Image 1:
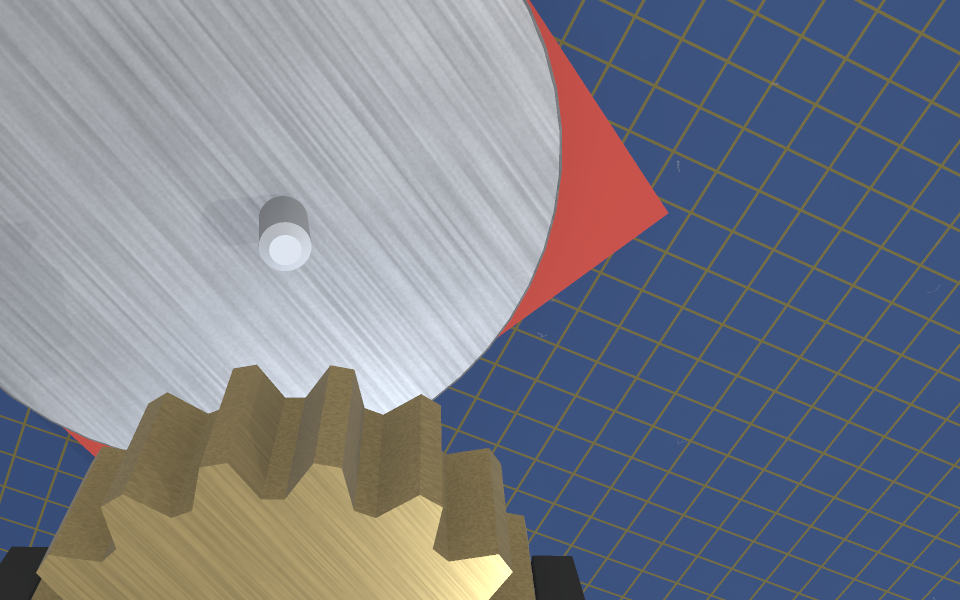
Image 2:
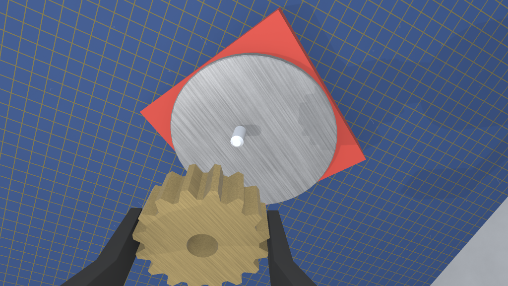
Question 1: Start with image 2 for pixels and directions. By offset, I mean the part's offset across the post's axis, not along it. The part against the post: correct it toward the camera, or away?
away
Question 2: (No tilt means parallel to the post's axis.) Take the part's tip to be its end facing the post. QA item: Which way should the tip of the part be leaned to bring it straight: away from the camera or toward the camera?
The tip should be leaned 6° toward the camera.
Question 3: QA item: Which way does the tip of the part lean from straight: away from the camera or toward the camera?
The tip leans 6° away from the camera.
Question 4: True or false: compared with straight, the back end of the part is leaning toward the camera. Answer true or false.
true
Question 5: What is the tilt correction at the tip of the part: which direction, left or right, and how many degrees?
Right, 7°
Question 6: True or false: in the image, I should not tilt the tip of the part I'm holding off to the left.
True
